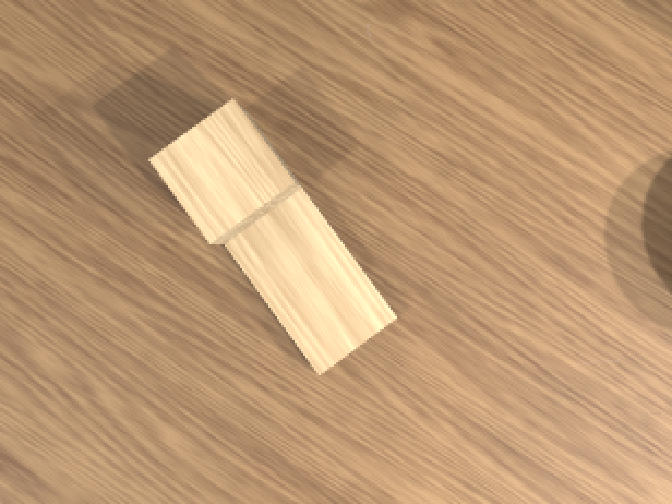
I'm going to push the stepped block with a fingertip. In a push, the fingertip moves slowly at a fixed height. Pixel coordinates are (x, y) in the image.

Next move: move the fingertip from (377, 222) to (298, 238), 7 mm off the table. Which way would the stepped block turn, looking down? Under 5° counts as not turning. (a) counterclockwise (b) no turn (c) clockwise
c
